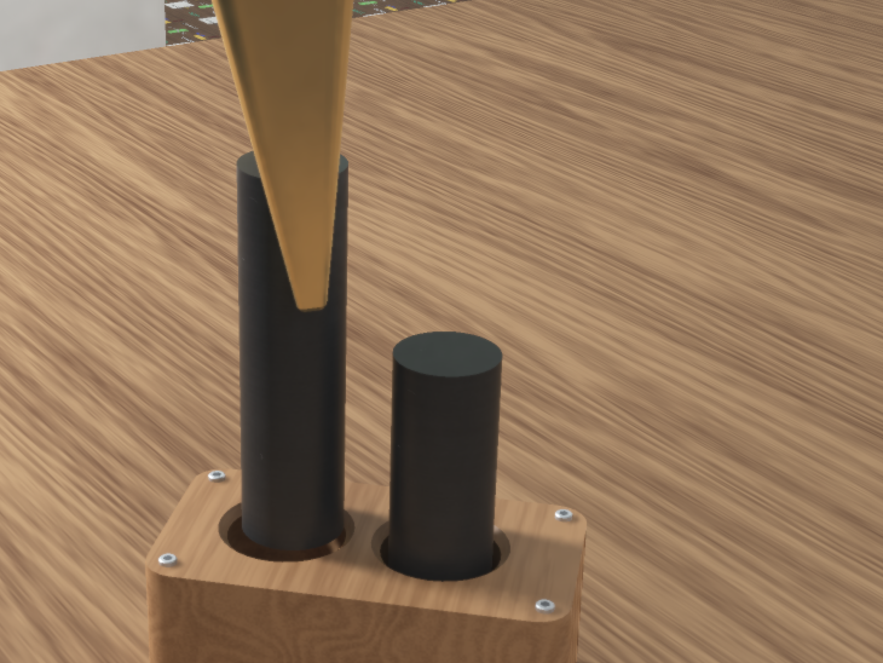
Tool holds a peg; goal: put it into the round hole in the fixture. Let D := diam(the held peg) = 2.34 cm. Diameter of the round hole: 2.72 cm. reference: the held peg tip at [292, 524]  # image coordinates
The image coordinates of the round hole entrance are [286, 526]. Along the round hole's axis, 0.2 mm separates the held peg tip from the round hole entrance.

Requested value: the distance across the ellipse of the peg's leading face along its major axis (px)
102 px
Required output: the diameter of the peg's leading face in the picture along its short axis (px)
51 px
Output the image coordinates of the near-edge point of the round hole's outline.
[286, 557]
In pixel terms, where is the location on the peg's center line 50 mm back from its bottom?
[292, 323]
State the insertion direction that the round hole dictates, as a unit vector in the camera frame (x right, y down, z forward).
[0.00, 0.91, 0.41]
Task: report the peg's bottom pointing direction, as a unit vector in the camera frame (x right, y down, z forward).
[0.00, 0.91, 0.41]
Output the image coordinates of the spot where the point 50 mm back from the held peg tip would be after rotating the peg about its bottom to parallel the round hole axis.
[292, 323]
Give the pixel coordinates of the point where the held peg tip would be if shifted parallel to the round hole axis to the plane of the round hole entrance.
[292, 524]
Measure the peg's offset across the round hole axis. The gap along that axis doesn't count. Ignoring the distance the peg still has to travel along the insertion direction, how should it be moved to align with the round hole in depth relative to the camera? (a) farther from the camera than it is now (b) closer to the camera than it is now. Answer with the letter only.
b
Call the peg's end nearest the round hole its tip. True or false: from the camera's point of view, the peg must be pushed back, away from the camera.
False
